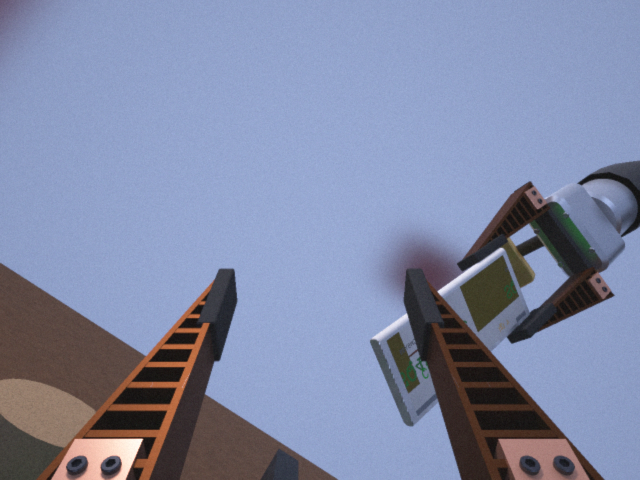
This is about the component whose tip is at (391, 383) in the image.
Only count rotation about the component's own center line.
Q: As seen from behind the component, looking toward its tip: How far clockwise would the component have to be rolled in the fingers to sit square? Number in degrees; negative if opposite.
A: +16
